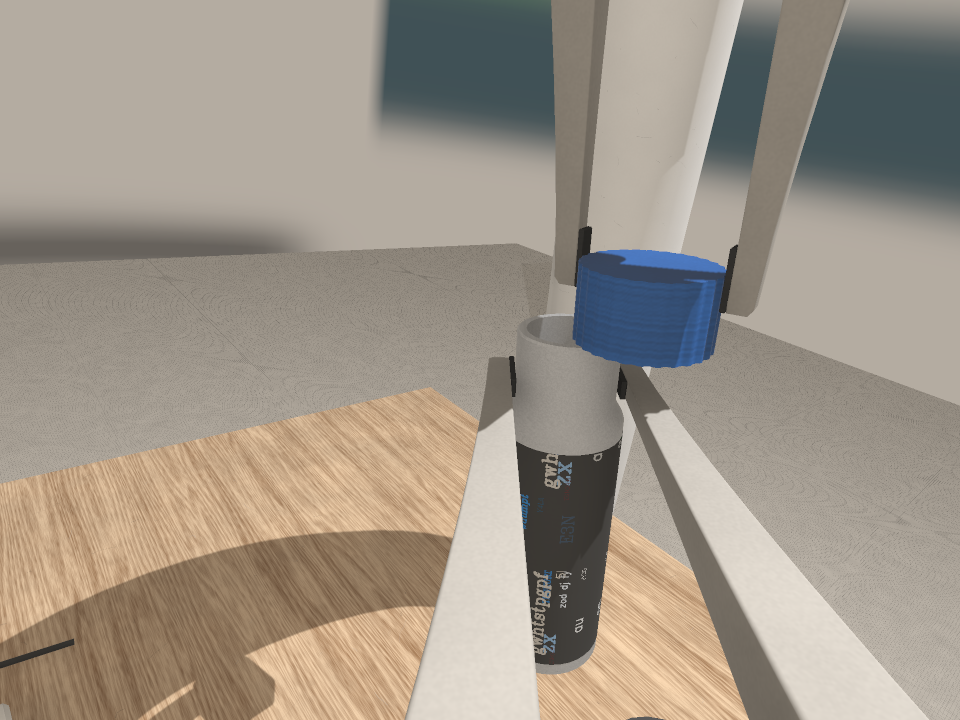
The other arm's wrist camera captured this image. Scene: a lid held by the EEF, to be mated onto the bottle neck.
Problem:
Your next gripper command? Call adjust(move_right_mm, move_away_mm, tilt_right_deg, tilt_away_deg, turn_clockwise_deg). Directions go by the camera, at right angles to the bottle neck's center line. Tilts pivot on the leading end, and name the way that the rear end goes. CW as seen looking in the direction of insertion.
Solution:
adjust(-17.5, 3.9, 0, 0, 0)
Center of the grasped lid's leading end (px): (641, 340)
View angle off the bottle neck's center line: 71 deg
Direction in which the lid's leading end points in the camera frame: [-0.02, 0.92, 0.38]
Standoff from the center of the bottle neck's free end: 0.1 mm
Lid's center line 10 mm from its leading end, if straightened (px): (646, 301)
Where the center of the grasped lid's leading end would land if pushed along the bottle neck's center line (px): (641, 341)
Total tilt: 0 deg
